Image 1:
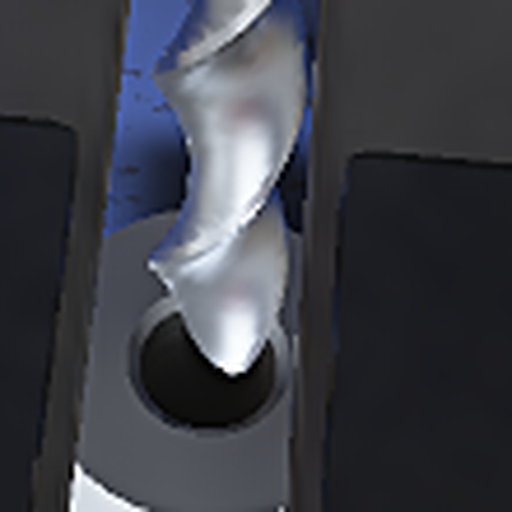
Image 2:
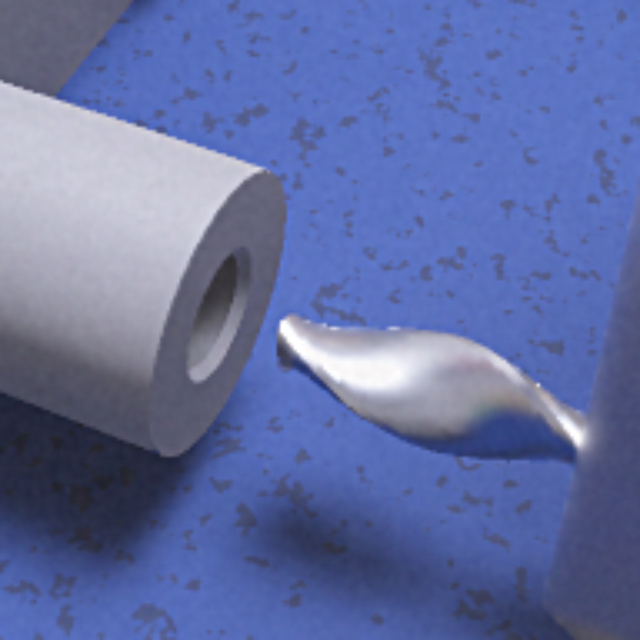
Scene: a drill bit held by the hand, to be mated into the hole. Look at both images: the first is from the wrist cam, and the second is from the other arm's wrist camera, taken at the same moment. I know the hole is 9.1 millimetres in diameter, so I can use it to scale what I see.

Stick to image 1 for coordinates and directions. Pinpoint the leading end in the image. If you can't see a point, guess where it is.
(214, 316)

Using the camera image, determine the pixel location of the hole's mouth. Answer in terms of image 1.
(208, 360)

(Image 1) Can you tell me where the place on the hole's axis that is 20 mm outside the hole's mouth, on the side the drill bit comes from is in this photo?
(225, 204)

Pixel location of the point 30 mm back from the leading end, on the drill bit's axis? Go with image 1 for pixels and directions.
(229, 69)

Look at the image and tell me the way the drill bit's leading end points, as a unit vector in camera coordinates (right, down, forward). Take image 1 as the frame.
[-0.02, 0.58, 0.82]

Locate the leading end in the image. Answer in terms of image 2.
(291, 342)

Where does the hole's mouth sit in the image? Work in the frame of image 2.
(220, 314)

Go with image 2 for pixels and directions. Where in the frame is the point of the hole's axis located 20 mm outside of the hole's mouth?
(468, 407)

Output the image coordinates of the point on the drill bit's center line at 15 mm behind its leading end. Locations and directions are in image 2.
(481, 406)

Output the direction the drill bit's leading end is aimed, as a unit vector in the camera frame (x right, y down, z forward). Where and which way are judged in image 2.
[-0.91, -0.34, 0.23]

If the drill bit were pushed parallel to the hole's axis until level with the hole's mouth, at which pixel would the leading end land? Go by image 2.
(220, 315)

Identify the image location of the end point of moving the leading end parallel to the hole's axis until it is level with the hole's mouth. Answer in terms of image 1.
(209, 359)

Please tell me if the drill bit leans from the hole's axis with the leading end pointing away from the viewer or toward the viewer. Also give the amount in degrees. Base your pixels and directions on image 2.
Away, 1 deg

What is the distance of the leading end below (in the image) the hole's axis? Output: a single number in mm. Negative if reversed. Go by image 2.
0

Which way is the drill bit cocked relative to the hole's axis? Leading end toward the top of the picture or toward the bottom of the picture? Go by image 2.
Down

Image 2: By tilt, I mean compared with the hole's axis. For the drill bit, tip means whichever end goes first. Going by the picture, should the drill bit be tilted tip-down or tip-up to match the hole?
tip-up
